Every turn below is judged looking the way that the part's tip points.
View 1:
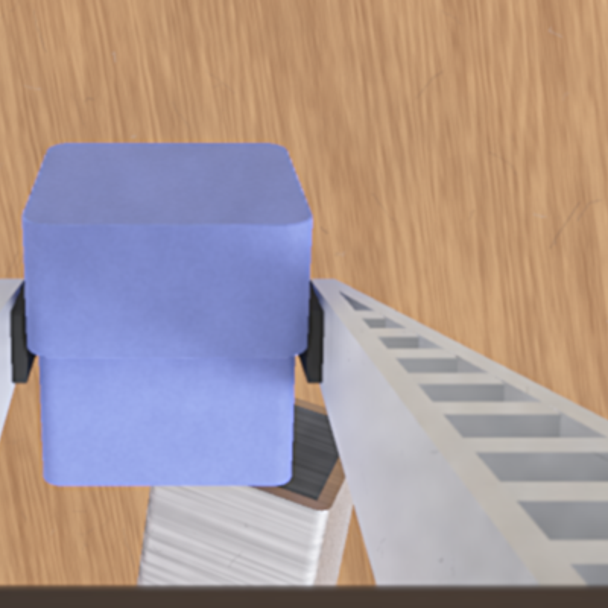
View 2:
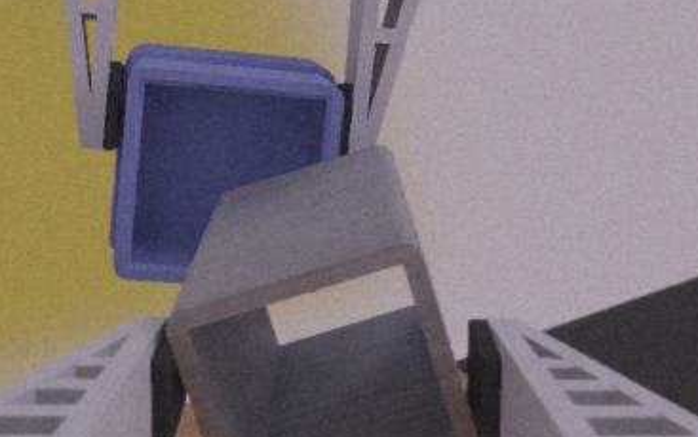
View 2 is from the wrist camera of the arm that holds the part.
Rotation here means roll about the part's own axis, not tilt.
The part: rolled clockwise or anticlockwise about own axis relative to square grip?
anticlockwise

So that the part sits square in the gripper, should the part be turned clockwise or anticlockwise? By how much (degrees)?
clockwise, 18°
